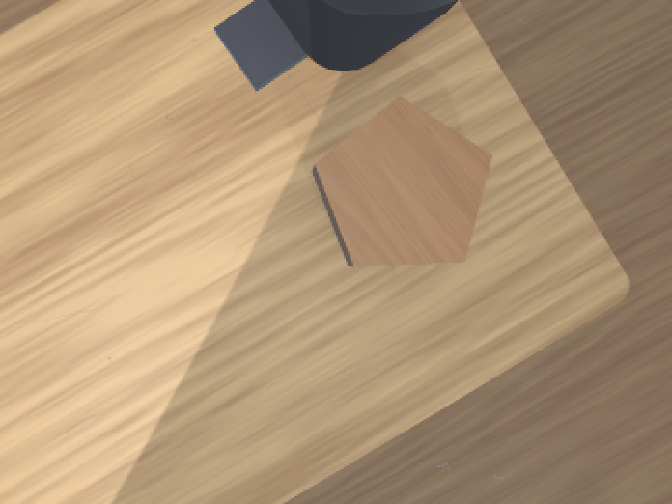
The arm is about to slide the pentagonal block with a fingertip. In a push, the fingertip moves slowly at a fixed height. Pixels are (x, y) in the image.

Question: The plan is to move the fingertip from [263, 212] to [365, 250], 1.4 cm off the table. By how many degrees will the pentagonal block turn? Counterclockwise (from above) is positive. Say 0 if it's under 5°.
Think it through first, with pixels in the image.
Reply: In the image, it goes mostly right.
The center of mass is at [399, 191].
The push's line passes below the center of mass.
Pushing right, below the center of mass, turns it counterclockwise.
Answer: 27
